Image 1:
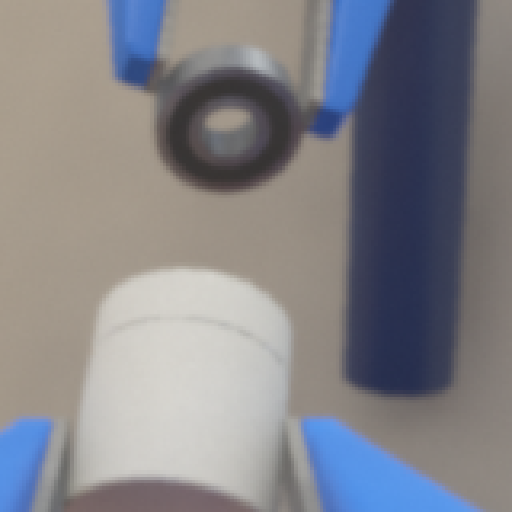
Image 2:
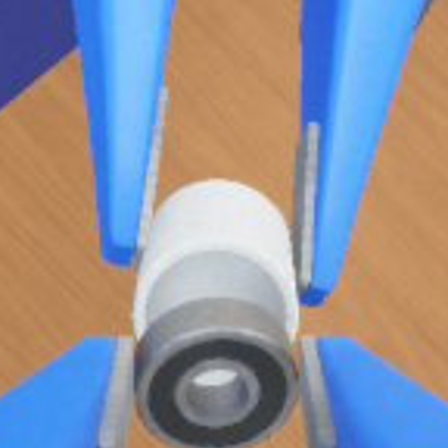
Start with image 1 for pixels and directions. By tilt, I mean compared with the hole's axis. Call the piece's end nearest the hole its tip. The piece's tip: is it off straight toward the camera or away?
Toward, by 13°.
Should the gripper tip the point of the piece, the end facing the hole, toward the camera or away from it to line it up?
Away from it
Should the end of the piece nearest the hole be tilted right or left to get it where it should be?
left
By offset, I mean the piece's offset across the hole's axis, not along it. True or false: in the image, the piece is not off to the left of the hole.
True
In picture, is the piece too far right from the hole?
Yes
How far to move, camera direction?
5.0 mm away from the camera.
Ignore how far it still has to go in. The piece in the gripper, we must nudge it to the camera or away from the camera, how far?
Away from the camera, 5.0 mm.
